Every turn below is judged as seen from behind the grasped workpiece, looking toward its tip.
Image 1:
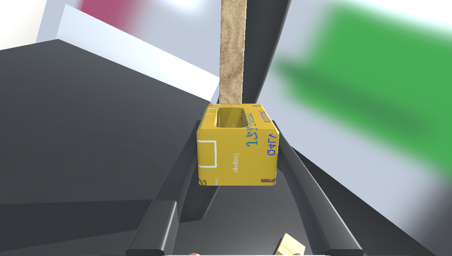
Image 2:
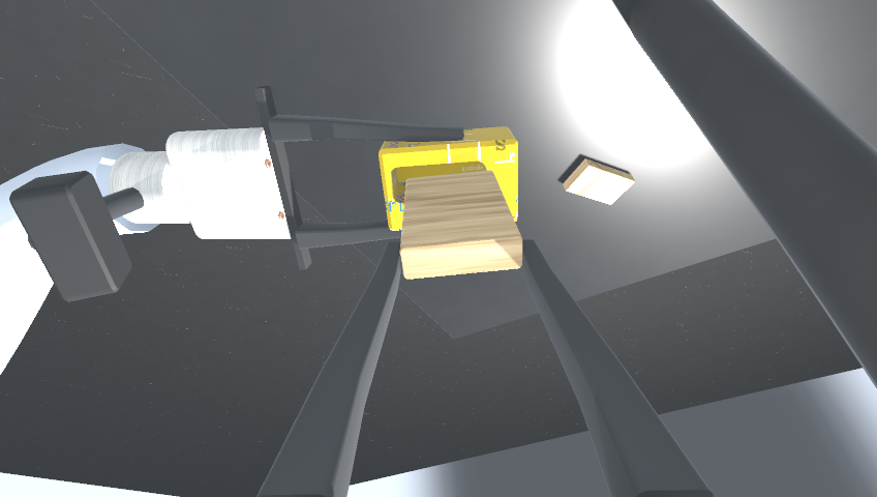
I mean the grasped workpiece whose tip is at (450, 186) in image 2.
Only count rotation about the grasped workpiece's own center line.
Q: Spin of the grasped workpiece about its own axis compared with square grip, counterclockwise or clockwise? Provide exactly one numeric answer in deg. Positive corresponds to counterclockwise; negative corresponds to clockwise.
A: 4.1
